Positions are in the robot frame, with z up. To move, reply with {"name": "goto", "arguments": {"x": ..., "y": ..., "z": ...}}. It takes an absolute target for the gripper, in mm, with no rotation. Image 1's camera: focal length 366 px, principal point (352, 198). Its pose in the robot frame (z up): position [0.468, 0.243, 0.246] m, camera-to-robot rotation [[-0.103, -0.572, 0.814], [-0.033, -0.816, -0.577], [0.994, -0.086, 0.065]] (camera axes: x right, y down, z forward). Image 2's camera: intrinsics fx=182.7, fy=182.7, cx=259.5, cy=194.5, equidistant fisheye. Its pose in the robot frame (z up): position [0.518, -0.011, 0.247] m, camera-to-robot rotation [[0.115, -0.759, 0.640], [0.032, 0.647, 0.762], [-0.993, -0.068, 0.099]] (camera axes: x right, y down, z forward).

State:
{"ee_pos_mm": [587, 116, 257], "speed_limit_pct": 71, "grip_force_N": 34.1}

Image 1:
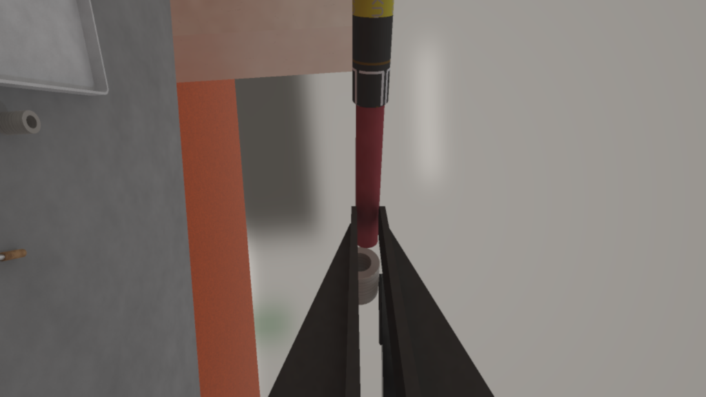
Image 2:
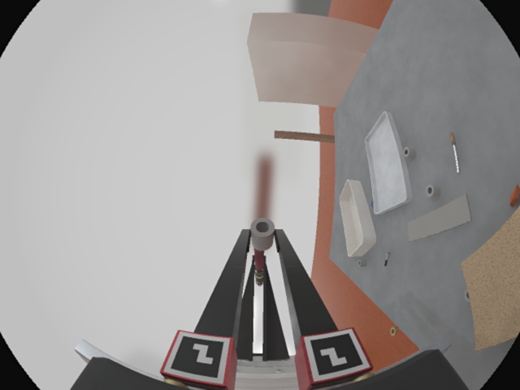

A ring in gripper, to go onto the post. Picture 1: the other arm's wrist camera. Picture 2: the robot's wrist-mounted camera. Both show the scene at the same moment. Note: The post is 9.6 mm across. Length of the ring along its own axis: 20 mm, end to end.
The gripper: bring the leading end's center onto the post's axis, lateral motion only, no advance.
{"name": "goto", "arguments": {"x": 588, "y": 116, "z": 260}}
